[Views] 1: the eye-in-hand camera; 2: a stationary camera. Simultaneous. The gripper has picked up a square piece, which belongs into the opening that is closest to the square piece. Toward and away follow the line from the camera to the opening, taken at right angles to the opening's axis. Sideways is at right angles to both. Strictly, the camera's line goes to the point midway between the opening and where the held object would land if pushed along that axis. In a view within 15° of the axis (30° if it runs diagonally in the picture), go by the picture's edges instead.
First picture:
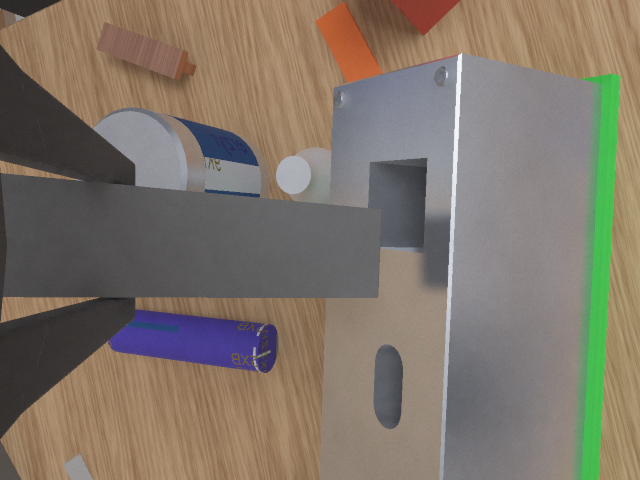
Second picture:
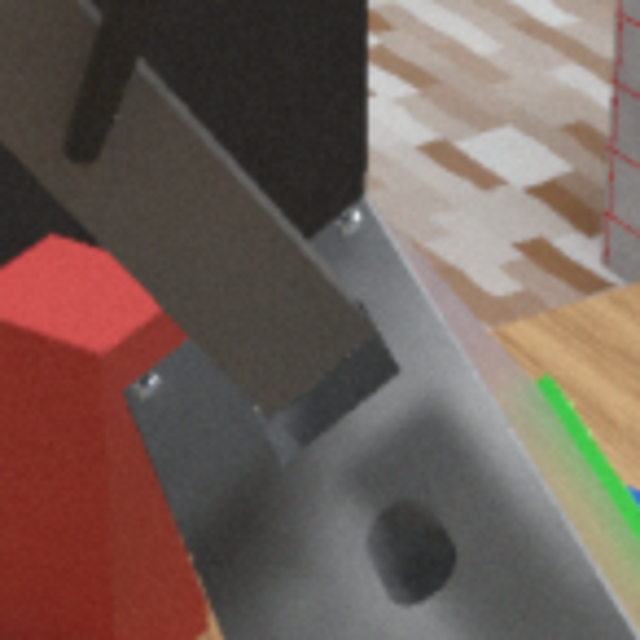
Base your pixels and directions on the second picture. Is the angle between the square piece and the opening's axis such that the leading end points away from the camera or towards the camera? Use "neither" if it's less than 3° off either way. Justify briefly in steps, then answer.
If it were straight, the square piece would be seen about 57° from end-on
It's seen about 59° from end-on
Its tail end leans 59 - 57 = 2° away from the camera, so its leading end points towards the camera
So: neither
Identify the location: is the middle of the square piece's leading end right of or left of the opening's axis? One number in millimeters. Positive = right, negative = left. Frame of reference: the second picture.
1.8
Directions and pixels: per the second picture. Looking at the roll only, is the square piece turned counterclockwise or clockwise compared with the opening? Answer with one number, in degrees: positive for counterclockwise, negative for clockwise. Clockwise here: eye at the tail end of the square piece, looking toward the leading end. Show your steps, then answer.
Across its leading end, its midline runs from (257, 389) to (354, 307)
Matched to the opening, that would run from (256, 387) to (355, 308)
So it's rolled about 3° counterclockwise
So: 3
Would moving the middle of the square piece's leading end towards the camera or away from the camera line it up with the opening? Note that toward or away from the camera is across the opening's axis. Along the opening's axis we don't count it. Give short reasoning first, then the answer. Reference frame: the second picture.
The second picture: leading end at (305, 348), opening at (321, 380)
The first picture: leading end at (356, 253), opening at (395, 205)
Let g be the gap along the axis, d the offset away from the second picture's camera, and s the offset to the right in the second picture
s ≈ 1.8 mm
In the second picture it looks 5.7 mm out along the axis: 0.83 g + 0.55 d = 5.7
In the first picture it looks 13.7 mm across the axis (down is positive): -0.98 d - 0.17 s = 13.7
Solving: g = 16.3 mm, d = -14.3 mm
So: Away
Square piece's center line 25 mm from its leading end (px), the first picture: (276, 249)
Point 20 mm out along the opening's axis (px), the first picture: (338, 202)
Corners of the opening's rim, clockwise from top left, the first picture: (369, 162), (427, 157), (423, 253), (366, 247)
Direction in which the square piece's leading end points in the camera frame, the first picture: [0.84, 0.05, 0.54]
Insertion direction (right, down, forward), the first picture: [0.84, 0.01, 0.54]
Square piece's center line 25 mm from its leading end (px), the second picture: (216, 253)
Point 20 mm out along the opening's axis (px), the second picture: (255, 310)
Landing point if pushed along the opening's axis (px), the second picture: (360, 406)
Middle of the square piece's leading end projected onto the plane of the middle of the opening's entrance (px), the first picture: (401, 252)
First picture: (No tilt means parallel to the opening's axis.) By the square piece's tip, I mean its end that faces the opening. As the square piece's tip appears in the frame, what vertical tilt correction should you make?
Tip tilted up
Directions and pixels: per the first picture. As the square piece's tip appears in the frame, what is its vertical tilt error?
Tip tilted down
